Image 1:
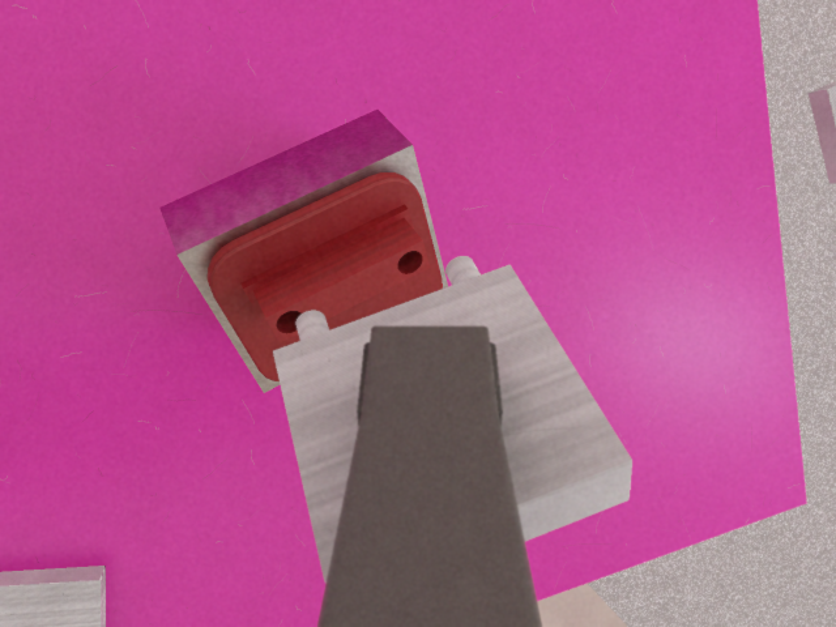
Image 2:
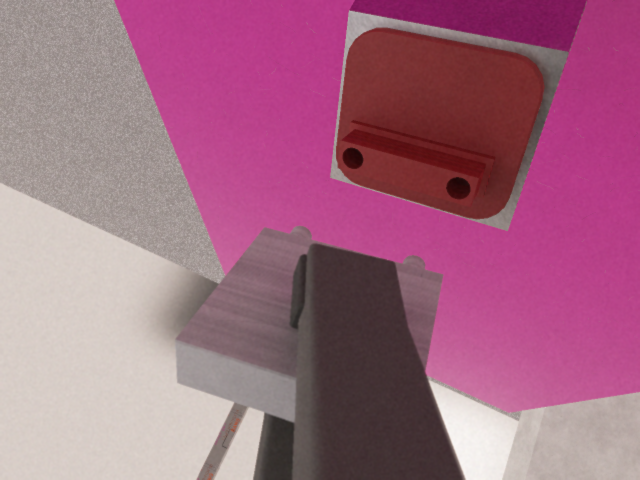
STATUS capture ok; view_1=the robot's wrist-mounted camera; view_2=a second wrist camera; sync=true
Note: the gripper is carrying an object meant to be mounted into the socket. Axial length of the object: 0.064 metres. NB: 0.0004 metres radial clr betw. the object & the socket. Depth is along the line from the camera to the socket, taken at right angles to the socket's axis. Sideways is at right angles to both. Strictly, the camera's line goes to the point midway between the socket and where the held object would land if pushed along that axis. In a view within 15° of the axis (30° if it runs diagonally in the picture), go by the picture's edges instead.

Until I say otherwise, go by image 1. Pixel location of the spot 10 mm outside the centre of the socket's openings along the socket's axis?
(365, 314)
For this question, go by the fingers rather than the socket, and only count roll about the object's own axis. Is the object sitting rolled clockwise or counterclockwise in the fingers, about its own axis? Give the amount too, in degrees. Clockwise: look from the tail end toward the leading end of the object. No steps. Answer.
12 degrees counterclockwise
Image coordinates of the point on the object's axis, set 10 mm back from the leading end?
(397, 322)
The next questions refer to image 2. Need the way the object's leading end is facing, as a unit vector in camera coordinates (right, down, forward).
[0.29, -0.49, 0.82]
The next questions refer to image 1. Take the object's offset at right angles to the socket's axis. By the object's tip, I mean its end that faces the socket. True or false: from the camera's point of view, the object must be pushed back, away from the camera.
True
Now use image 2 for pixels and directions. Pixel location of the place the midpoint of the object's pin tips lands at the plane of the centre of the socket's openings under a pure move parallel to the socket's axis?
(383, 215)
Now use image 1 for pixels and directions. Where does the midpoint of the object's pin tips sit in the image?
(385, 292)
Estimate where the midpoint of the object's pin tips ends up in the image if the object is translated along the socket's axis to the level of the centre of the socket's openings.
(346, 237)
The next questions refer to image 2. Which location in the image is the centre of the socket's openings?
(403, 172)
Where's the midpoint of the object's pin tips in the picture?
(357, 248)
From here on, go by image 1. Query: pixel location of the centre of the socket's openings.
(351, 291)
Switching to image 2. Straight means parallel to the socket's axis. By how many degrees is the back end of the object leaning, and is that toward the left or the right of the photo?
7°, toward the right.
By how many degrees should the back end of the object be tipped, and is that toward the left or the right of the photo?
7°, toward the left.
